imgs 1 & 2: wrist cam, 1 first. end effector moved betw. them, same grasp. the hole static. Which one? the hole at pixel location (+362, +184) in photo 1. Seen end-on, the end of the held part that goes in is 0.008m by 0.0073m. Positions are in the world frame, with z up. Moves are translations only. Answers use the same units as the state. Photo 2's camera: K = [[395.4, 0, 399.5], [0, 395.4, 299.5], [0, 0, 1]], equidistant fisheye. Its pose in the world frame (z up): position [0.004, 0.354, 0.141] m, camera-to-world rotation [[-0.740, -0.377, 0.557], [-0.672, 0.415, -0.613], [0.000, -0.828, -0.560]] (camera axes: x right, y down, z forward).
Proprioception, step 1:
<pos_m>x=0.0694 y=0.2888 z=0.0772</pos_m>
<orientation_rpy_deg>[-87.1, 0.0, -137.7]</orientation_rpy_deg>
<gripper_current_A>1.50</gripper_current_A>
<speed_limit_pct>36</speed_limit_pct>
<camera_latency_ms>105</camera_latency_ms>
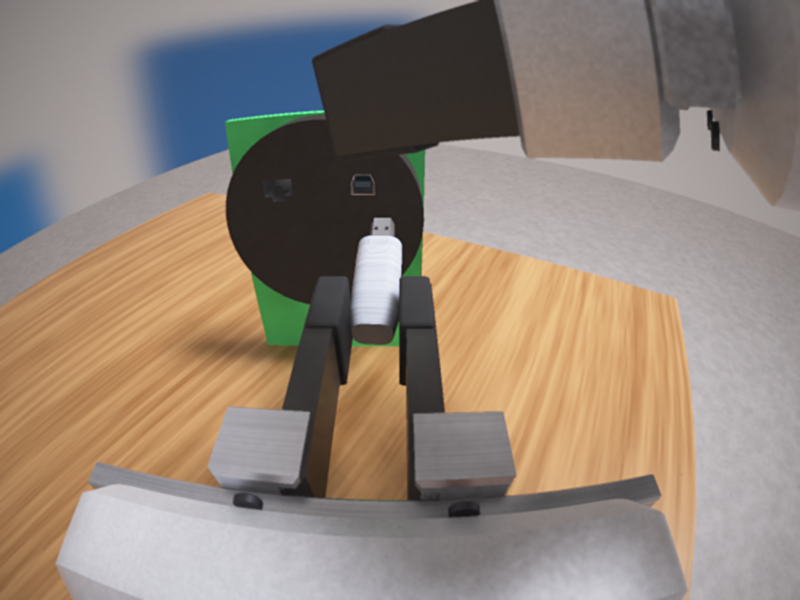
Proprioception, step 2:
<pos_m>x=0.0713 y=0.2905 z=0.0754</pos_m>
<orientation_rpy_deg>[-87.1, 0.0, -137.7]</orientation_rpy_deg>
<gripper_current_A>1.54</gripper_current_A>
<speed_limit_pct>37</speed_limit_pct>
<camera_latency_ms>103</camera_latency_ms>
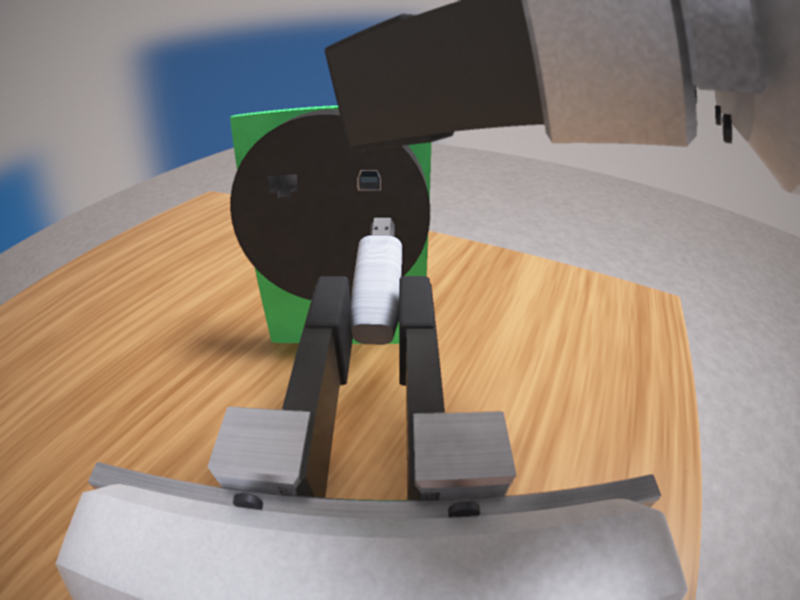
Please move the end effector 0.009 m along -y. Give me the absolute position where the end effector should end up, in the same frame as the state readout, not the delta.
x=0.0713 y=0.2815 z=0.0754

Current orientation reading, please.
[-87.1, 0.0, -137.7]

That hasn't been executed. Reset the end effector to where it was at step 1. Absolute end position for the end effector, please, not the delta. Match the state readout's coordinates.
x=0.0694 y=0.2888 z=0.0772
